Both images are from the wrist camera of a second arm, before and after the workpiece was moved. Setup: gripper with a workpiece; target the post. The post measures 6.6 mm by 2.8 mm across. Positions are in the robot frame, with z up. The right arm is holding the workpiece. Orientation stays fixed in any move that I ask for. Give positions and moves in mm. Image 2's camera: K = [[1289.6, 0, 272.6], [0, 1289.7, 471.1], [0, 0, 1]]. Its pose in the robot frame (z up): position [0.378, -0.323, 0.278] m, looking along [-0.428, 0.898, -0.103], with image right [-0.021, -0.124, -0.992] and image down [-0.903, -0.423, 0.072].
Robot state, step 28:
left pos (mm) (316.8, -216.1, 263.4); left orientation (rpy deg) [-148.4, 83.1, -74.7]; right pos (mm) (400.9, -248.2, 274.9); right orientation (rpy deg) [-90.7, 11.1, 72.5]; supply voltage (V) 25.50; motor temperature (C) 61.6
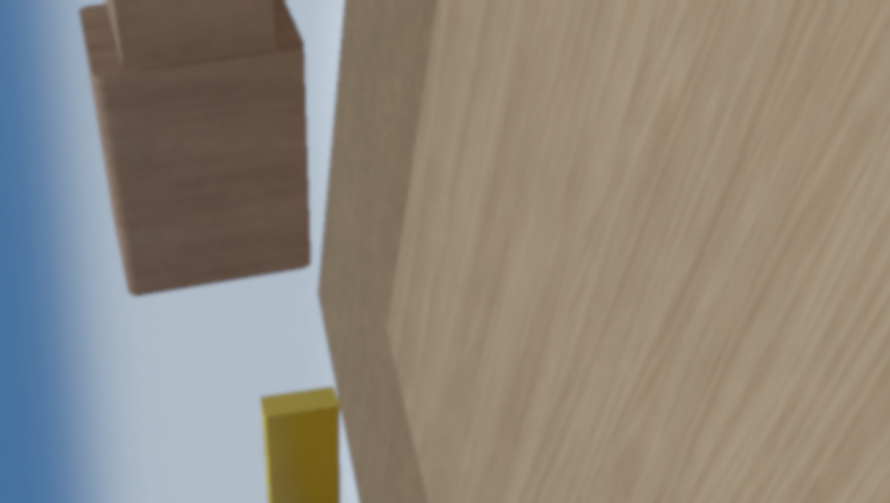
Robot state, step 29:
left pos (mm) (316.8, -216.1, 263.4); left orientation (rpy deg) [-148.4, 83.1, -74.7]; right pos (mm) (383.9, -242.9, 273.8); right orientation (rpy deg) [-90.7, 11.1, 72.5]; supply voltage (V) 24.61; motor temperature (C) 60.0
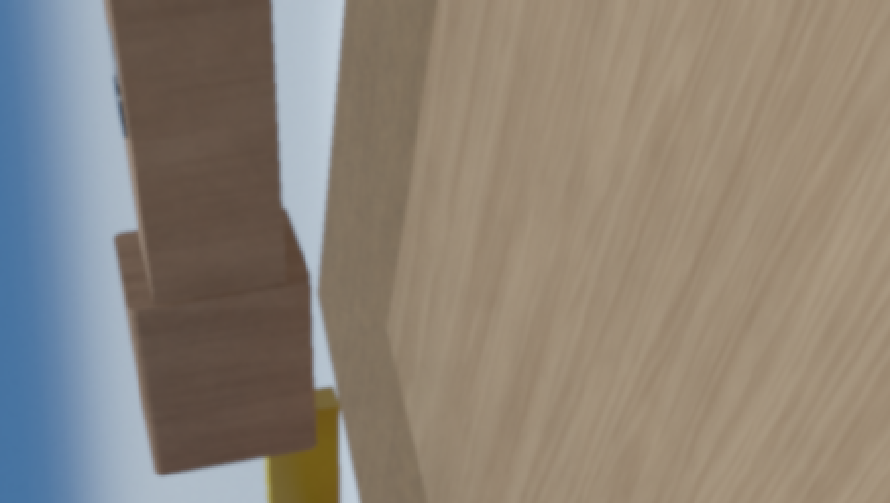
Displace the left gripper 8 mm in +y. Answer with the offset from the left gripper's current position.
(0.0, 8.0, 0.0)
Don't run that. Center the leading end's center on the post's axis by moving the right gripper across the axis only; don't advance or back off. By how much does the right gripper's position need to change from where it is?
(1.2, 2.3, -6.5)
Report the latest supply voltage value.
24.61 V
